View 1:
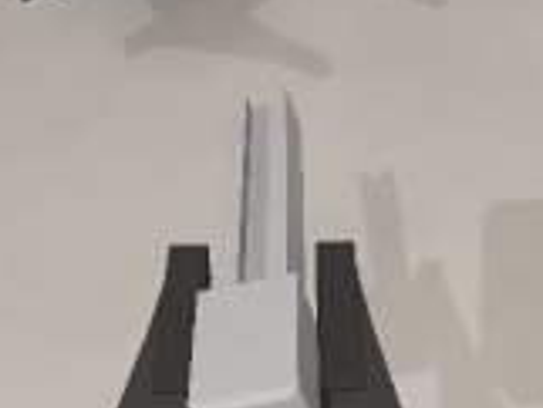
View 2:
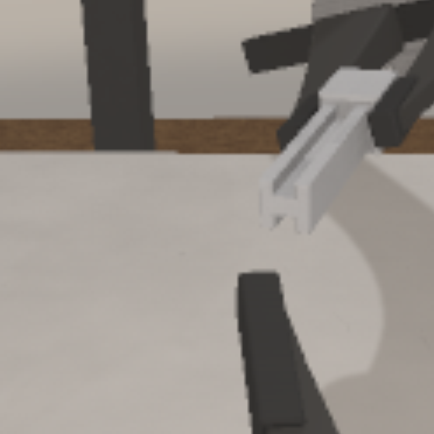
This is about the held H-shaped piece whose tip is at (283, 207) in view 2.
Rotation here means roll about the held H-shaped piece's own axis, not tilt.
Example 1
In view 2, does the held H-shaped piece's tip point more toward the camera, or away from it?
toward
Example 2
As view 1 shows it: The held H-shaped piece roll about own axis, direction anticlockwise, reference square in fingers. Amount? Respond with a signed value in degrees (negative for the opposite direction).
+15
